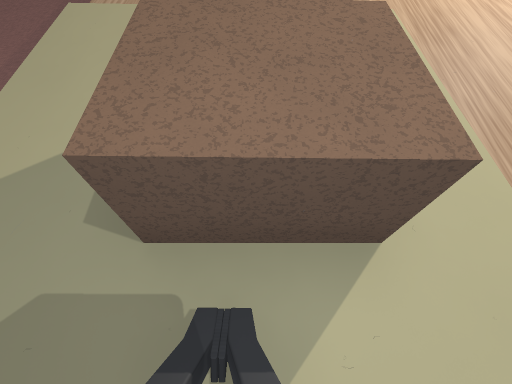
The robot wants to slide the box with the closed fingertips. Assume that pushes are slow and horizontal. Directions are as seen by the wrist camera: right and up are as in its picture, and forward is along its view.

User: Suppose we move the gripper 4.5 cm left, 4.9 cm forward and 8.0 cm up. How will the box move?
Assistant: It slides, and turns clockwise by about 35° (seen from above).

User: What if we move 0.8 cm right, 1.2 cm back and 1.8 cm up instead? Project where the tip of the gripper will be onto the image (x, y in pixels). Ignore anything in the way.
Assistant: (241, 287)

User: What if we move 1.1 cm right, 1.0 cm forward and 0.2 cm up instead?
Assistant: (249, 304)

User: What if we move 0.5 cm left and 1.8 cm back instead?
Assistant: (203, 343)

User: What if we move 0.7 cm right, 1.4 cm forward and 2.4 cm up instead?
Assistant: (242, 256)
